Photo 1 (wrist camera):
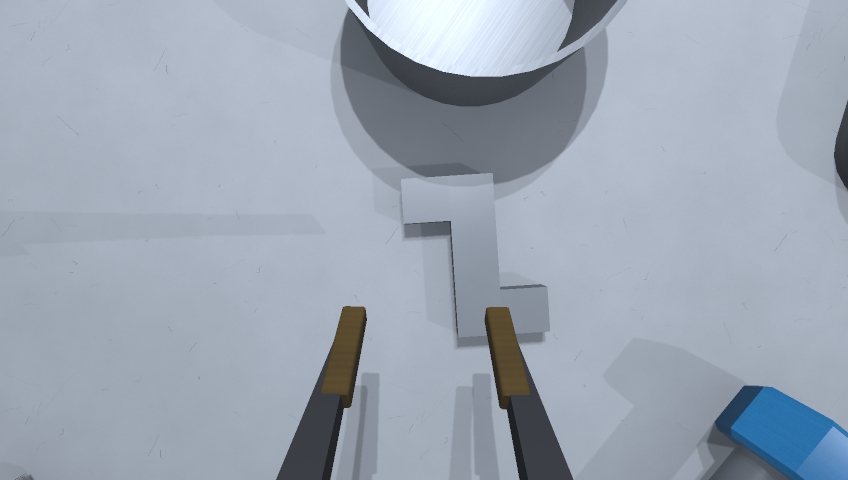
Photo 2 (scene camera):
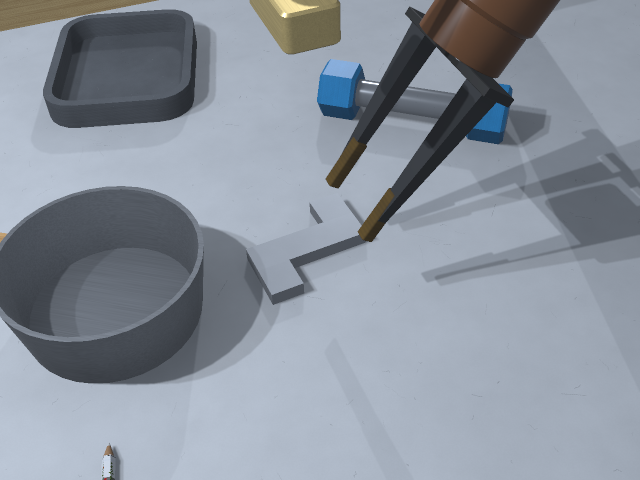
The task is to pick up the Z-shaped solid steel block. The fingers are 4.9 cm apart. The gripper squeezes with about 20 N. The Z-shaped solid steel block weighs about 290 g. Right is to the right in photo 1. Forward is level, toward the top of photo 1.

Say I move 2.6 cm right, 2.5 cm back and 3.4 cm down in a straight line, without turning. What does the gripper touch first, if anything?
Nothing
